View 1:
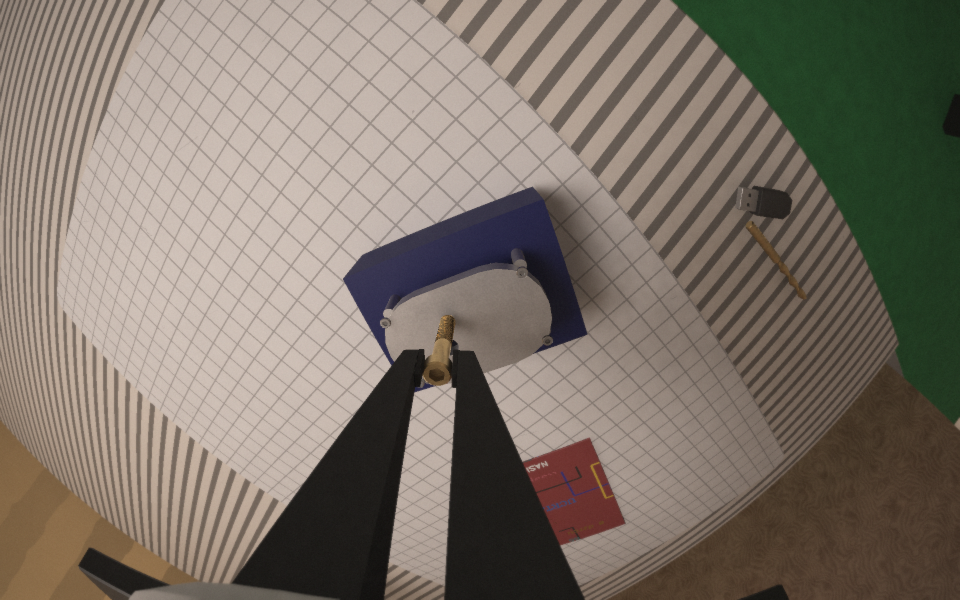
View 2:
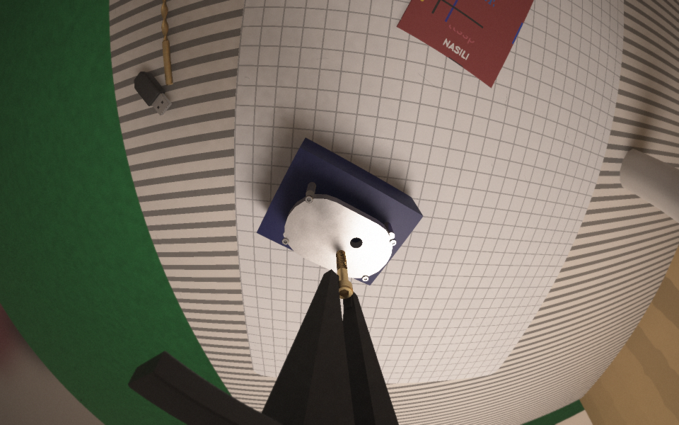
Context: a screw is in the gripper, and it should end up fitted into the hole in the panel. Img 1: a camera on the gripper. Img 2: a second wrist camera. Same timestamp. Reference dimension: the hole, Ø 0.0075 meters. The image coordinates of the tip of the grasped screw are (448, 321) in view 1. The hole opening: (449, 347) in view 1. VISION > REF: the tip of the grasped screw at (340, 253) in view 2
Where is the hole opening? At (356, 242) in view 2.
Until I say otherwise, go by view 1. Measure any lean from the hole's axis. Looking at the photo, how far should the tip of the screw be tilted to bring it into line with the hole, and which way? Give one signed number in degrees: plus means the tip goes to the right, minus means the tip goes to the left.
-2°
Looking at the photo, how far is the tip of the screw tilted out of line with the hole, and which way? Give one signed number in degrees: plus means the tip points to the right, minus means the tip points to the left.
2°
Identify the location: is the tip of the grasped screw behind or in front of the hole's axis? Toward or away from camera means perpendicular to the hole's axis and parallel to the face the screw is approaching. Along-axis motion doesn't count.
In front
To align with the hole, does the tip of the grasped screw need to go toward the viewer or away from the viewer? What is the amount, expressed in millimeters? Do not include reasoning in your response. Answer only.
12 mm away
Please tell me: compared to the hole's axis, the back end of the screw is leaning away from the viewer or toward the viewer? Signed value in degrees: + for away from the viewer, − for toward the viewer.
1
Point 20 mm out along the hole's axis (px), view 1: (446, 376)
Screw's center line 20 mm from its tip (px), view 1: (442, 349)
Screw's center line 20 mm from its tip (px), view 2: (342, 274)
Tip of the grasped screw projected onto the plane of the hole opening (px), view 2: (340, 253)
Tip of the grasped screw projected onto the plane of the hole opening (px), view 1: (448, 320)
